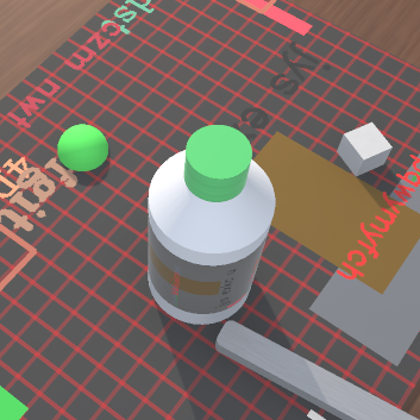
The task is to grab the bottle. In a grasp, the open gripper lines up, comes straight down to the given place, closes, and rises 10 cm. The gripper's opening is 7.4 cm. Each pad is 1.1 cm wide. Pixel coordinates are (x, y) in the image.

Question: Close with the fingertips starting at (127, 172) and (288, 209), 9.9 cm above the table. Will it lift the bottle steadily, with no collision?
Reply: Yes.
